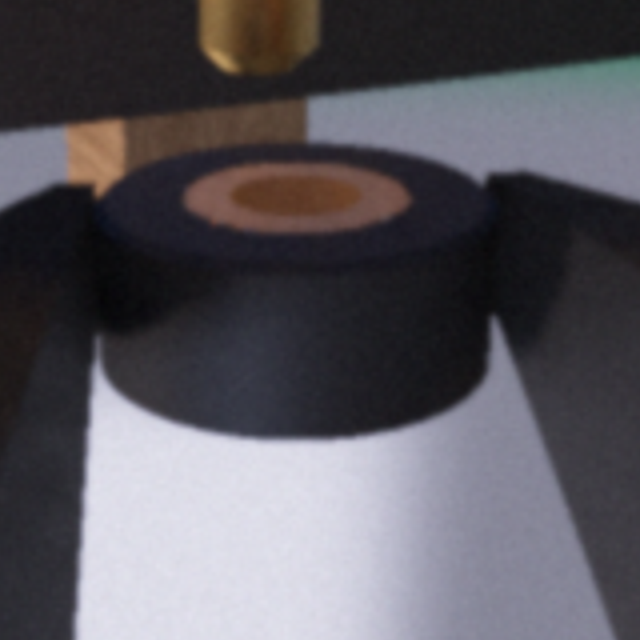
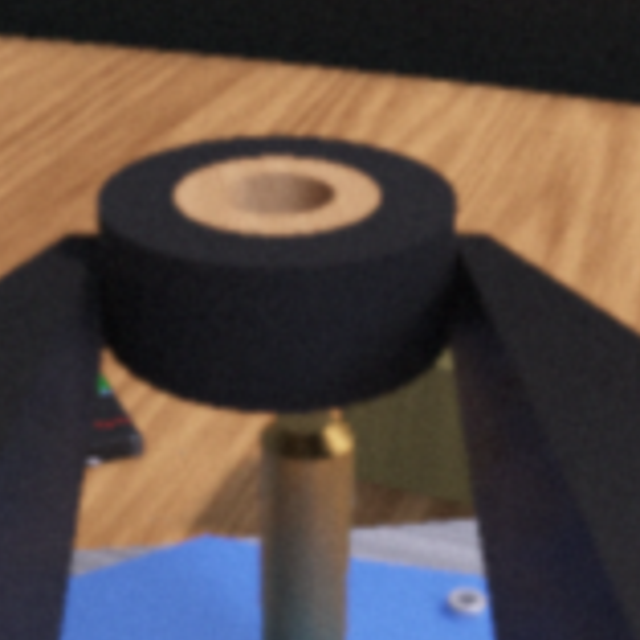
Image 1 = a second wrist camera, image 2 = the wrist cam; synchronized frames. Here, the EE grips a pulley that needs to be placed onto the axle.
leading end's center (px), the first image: (296, 194)
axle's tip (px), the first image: (258, 66)
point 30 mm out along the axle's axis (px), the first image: (259, 393)
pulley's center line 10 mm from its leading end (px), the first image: (295, 304)
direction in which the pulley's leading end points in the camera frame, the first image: [-0.02, -0.98, -0.21]
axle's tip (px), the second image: (306, 419)
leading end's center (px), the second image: (277, 332)
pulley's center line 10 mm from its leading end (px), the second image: (277, 238)
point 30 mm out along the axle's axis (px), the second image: (308, 140)
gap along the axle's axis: 10.8 mm
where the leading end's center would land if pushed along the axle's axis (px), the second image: (277, 427)
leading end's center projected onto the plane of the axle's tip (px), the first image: (296, 70)

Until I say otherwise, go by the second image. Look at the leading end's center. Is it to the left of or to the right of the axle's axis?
left

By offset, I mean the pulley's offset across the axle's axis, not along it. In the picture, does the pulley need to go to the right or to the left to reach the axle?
It needs to go to the right.
